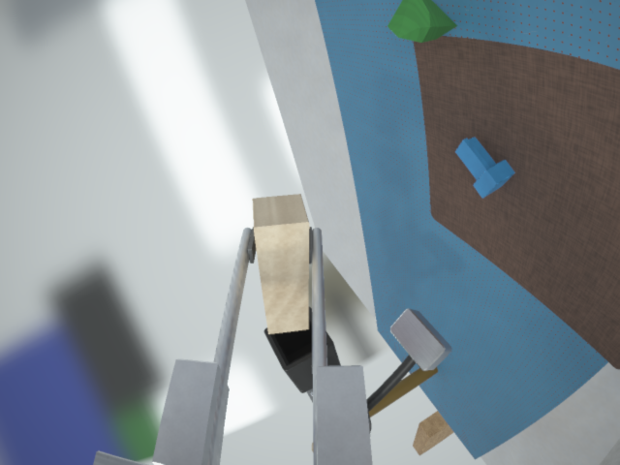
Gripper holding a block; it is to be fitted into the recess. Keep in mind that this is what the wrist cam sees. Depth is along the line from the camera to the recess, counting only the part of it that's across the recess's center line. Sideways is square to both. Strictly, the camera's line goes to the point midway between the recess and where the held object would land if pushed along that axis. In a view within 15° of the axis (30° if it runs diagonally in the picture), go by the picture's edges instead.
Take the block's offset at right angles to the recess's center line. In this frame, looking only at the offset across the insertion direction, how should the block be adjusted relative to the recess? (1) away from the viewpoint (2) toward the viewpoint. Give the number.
2
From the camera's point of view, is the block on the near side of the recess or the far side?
The far side.
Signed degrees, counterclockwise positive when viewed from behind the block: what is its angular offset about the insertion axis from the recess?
-17
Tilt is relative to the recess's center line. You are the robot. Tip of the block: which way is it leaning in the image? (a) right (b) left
b
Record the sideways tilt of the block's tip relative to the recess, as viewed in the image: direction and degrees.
Left, 13°
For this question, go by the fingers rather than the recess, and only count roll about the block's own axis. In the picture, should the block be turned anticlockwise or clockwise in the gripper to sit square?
clockwise
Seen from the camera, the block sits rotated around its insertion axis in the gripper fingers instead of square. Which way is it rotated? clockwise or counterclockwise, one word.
counterclockwise
